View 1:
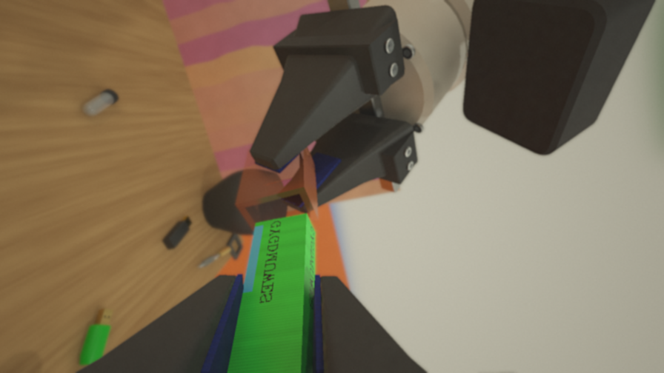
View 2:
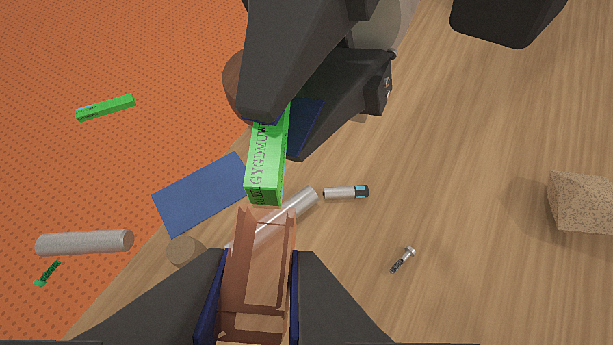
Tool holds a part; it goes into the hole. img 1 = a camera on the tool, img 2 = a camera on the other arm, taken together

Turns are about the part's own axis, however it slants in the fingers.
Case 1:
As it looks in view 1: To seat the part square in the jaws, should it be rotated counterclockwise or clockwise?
clockwise

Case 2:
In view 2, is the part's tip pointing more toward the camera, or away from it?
toward

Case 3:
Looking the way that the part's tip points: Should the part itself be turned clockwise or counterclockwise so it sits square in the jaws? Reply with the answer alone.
clockwise
